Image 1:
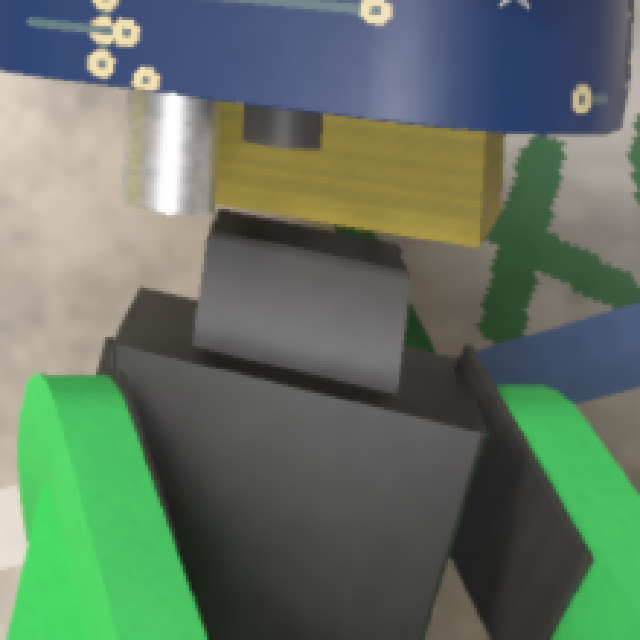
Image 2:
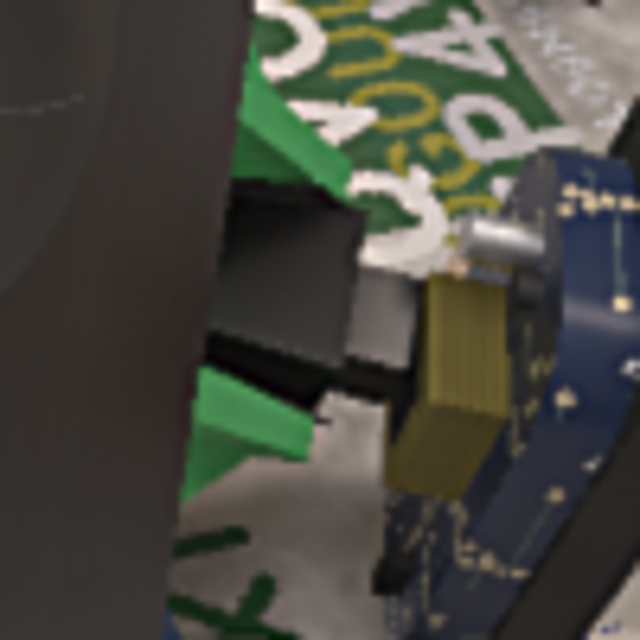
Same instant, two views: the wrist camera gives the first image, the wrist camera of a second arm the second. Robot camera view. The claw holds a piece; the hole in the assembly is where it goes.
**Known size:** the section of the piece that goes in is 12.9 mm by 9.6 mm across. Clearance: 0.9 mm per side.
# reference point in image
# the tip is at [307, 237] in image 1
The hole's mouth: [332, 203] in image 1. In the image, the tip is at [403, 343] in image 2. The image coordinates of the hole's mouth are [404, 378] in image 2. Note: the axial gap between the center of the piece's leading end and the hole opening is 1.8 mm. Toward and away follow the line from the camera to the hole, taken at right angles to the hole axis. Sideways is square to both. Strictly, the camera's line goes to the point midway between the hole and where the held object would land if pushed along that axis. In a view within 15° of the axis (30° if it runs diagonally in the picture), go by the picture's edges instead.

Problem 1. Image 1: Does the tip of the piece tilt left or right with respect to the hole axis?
right
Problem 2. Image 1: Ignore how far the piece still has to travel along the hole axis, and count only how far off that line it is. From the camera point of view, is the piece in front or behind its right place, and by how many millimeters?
In front, 5 mm
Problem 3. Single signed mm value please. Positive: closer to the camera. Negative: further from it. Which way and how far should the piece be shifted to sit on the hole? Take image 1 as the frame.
-5
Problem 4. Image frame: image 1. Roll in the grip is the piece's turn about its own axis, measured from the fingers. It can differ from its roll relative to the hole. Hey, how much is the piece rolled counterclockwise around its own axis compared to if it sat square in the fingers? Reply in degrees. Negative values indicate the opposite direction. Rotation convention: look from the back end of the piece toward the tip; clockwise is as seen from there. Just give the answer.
24
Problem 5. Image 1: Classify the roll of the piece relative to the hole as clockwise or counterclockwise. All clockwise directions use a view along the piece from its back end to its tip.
clockwise
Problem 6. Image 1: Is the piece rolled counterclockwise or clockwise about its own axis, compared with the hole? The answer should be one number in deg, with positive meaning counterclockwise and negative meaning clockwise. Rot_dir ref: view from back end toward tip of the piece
-10
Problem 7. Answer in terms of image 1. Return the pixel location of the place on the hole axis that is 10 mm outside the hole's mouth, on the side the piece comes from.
[324, 339]
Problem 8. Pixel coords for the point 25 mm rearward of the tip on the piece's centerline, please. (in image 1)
[262, 584]
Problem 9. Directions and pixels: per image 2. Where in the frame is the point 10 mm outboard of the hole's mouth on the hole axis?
[321, 360]
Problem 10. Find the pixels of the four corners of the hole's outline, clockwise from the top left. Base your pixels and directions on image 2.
[420, 302], [419, 396], [388, 453], [391, 360]
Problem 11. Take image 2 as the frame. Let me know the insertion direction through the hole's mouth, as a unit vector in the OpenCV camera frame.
[0.98, 0.21, -0.07]
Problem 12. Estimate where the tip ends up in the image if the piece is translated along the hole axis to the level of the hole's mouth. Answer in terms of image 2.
[419, 346]
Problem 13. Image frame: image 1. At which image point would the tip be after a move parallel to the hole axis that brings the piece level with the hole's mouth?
[308, 211]
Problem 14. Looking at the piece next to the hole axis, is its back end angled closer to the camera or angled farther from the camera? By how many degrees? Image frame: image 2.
farther, 2°
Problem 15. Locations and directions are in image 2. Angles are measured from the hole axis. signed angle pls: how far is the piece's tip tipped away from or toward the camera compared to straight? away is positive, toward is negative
-2°
